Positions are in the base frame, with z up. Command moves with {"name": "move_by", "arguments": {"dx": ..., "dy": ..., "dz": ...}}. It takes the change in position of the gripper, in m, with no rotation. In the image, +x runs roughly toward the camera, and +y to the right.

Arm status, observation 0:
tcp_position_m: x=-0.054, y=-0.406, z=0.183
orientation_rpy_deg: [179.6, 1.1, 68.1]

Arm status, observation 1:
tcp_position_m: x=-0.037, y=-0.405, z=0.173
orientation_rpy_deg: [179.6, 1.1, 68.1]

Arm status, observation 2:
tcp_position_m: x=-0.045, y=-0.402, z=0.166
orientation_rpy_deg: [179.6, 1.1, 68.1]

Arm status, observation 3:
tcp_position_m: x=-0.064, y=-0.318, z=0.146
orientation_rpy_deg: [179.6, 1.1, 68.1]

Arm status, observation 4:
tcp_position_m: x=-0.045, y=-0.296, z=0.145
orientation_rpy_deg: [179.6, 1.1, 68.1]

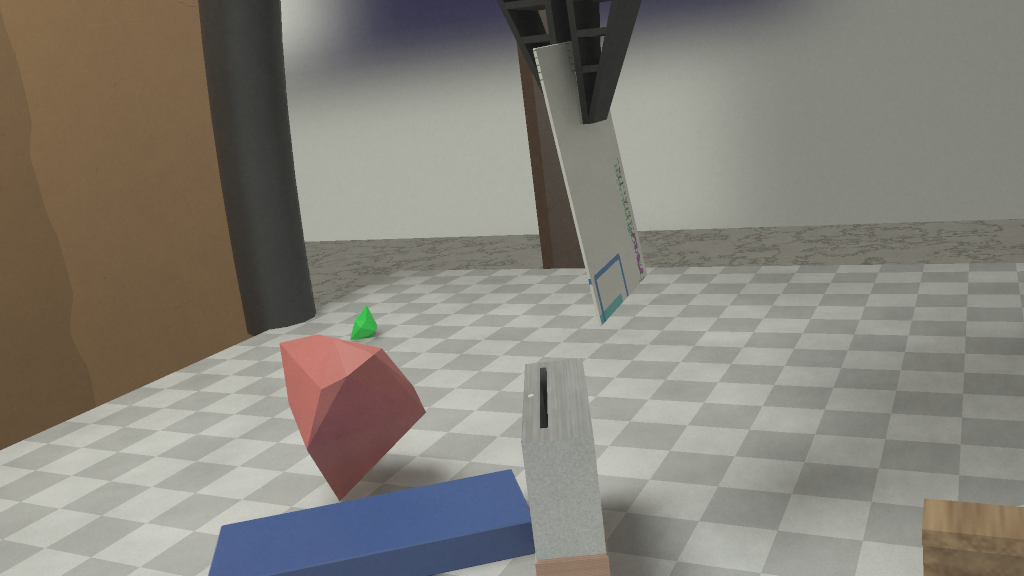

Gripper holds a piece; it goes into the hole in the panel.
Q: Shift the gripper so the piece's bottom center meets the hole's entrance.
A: {"name": "move_by", "arguments": {"dx": 0.016, "dy": -0.031, "dz": -0.025}}
